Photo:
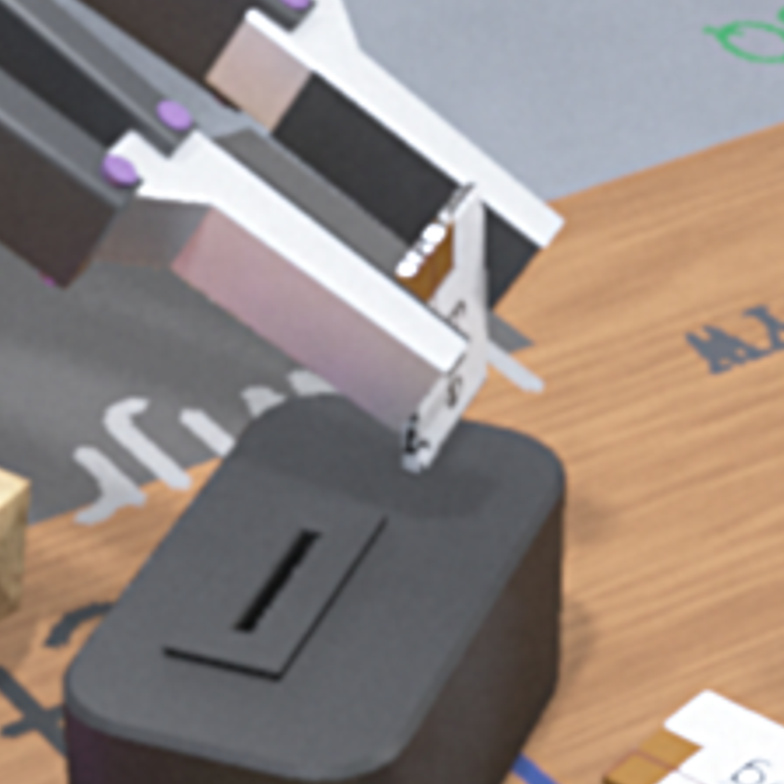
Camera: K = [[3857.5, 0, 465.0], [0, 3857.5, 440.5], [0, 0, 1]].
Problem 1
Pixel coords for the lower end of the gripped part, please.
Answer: (446, 425)
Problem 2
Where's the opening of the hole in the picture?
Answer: (277, 577)
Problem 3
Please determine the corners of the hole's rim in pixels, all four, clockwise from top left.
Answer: (303, 525), (321, 529), (250, 632), (231, 627)
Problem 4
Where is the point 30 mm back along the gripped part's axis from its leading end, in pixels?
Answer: (440, 239)
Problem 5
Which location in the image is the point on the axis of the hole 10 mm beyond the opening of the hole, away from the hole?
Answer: (276, 513)
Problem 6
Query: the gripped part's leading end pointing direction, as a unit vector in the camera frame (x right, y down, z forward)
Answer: [0.03, 0.81, 0.58]
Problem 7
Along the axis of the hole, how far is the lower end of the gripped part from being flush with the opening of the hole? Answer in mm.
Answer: 2.7 mm
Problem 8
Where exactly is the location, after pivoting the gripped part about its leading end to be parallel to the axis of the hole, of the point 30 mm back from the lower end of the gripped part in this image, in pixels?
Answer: (449, 235)
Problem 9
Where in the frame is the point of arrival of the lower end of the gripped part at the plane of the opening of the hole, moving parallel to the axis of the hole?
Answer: (446, 442)
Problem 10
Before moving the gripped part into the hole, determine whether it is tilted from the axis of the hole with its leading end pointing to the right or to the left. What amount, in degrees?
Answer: Right, 2°
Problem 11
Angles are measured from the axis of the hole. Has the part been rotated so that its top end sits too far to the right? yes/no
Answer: no
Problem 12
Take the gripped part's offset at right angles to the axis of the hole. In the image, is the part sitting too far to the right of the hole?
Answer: Yes
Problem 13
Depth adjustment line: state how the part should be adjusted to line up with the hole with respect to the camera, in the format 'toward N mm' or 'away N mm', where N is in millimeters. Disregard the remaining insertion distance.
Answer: toward 31.6 mm
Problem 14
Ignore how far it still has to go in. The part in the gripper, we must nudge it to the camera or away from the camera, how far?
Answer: To the camera, 31.6 mm.
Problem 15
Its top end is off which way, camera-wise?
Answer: Toward the camera.
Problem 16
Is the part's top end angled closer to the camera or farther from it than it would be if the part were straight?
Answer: It's angled closer to the camera.
